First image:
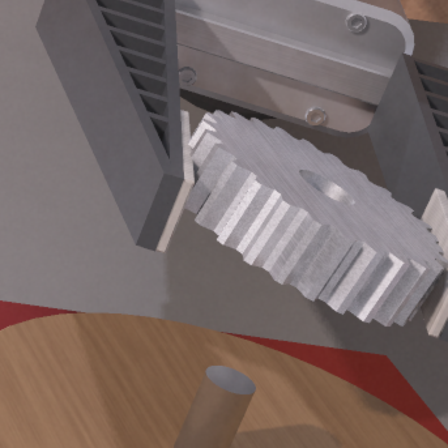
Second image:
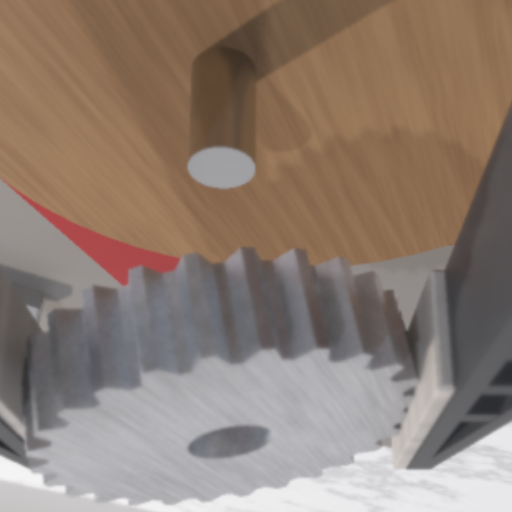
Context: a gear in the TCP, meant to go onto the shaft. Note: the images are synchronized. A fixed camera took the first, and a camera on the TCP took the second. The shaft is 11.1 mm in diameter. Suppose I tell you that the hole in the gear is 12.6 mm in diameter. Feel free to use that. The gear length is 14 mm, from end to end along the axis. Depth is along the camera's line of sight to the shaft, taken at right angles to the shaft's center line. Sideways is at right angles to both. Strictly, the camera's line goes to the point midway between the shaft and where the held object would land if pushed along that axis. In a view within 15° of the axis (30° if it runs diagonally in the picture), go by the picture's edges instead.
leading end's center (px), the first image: [289, 243]
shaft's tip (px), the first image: [230, 379]
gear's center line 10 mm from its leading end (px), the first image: [316, 202]
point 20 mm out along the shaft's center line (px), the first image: [266, 299]
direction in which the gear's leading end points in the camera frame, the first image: [-0.43, 0.80, 0.42]
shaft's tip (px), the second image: [221, 168]
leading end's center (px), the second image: [215, 357]
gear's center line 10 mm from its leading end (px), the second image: [226, 418]
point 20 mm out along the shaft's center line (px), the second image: [219, 278]
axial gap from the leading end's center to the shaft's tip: 3.3 cm
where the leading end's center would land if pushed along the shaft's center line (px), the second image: [220, 168]
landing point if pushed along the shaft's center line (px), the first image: [229, 379]
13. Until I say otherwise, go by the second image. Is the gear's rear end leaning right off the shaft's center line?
yes
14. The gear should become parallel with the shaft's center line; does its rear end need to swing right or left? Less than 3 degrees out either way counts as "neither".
left
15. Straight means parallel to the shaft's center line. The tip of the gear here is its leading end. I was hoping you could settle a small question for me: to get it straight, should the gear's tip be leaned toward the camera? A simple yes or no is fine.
Yes
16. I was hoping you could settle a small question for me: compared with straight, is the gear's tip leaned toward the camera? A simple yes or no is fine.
No
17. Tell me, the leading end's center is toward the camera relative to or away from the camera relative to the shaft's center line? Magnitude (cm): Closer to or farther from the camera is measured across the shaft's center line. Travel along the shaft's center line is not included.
0.0 cm
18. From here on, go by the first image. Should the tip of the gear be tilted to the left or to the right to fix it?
The tip should be tilted to the right.
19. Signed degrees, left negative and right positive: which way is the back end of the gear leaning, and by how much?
+9°
